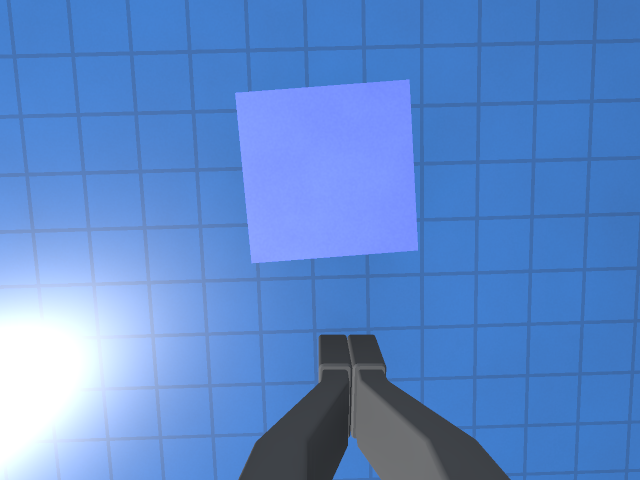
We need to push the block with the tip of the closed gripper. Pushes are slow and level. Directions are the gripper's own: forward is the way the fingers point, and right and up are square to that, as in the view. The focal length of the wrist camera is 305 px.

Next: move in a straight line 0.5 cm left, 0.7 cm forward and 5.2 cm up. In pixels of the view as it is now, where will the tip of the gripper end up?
[331, 213]

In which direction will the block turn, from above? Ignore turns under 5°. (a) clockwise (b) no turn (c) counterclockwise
b
